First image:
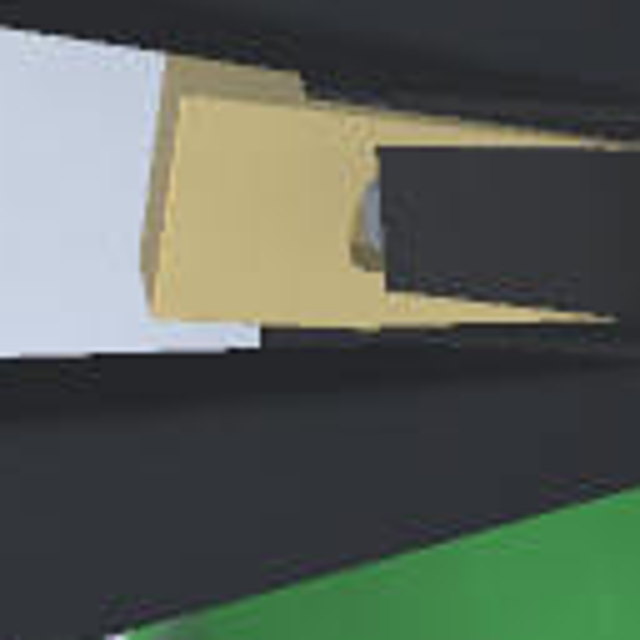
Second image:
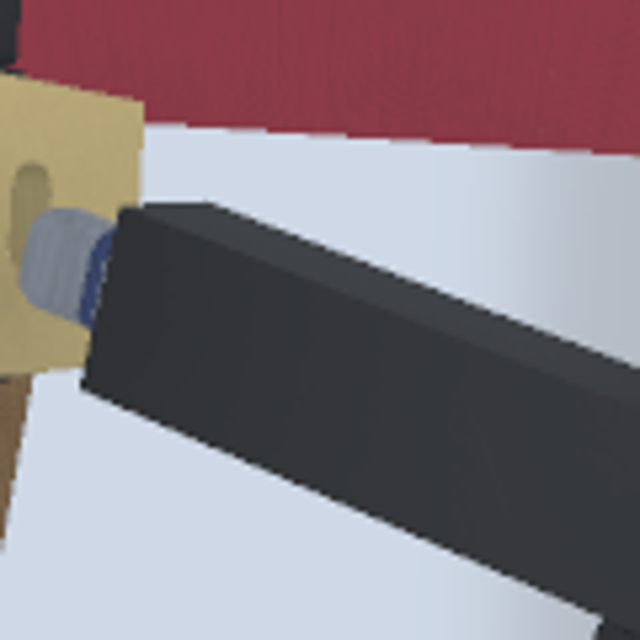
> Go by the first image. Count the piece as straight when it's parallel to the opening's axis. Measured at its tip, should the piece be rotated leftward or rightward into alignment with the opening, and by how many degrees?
Rightward, 19°

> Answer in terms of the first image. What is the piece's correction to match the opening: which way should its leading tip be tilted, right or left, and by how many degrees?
Right, 19 degrees

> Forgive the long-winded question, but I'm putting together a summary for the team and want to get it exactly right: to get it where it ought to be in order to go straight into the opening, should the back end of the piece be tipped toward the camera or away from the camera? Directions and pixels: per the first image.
Away

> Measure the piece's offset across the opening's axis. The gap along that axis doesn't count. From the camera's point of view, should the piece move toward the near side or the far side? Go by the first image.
Toward the far side.

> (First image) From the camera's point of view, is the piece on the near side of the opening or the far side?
The near side.

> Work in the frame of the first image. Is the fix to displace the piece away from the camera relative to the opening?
Yes

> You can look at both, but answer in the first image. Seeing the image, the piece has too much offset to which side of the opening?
The right

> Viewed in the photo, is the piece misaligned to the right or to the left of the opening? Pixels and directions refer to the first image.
Right

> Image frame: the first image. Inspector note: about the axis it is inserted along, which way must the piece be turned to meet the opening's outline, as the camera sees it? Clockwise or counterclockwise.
clockwise
